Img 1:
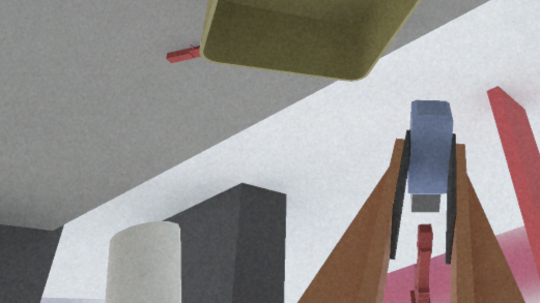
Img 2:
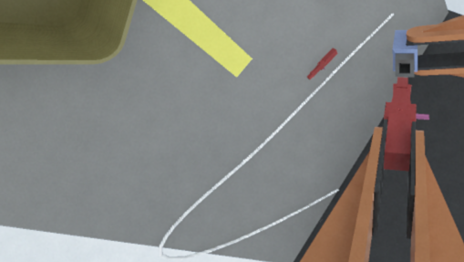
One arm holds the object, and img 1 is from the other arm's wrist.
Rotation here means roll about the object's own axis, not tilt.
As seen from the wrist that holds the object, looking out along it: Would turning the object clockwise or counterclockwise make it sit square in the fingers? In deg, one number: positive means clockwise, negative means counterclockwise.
0

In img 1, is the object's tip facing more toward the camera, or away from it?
toward
